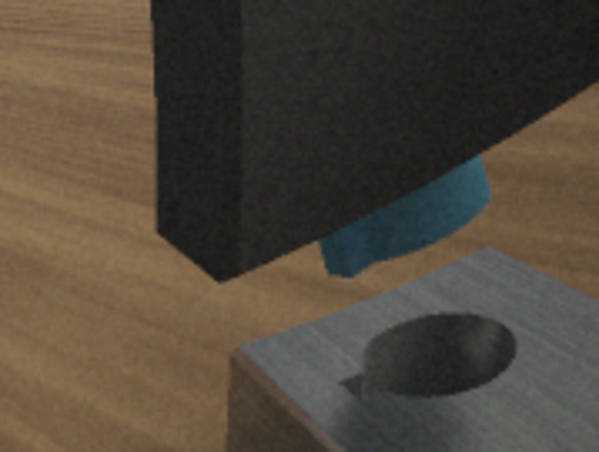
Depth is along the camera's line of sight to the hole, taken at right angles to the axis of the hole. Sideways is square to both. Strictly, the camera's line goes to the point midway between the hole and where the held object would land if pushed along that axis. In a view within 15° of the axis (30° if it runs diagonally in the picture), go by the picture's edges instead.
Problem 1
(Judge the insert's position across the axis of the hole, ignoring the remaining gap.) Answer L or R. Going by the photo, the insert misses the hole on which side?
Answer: L
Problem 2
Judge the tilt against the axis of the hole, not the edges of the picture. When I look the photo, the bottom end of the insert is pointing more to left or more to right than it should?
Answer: right
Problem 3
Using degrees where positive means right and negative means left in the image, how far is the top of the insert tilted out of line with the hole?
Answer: -16°
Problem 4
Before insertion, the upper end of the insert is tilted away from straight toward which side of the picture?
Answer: Left
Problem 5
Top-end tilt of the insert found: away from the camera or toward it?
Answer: The top end is tilted 6° away from the camera.
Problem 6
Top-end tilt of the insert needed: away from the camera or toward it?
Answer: The top end needs tilting 6° toward the camera.
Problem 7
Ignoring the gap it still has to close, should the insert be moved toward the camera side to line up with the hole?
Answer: Yes
